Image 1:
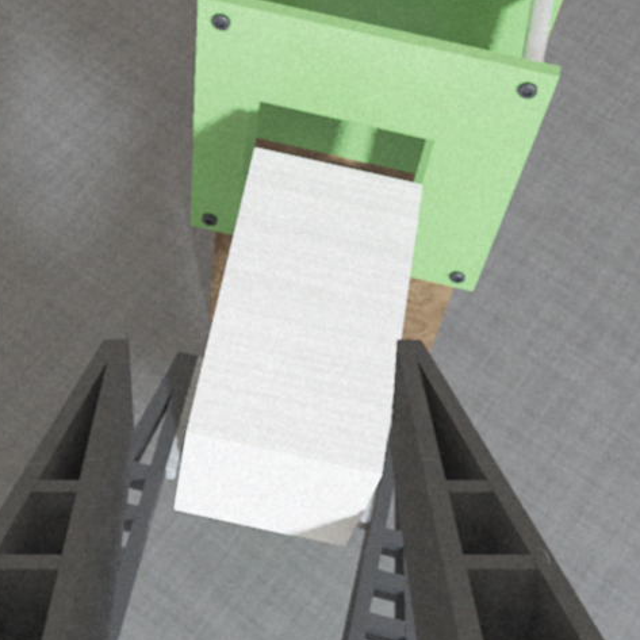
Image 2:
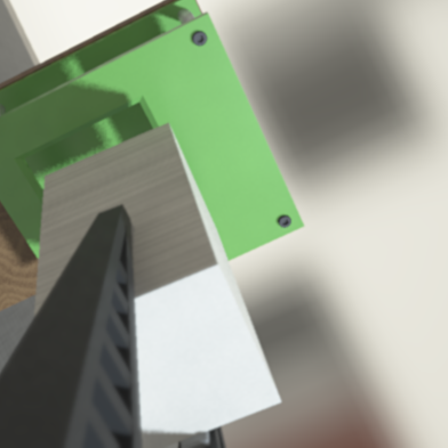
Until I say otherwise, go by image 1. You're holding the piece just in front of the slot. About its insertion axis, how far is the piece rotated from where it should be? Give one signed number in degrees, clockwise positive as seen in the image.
+3°
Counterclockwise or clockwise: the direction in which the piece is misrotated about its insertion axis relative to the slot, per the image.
clockwise
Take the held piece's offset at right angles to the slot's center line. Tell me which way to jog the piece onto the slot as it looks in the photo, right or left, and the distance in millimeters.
Left, 0.9 millimeters
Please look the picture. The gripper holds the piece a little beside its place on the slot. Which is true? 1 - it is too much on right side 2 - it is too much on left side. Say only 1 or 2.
1
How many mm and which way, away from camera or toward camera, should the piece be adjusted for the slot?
6.5 mm away from the camera.
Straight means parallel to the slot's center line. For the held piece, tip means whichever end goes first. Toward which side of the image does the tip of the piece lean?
Left
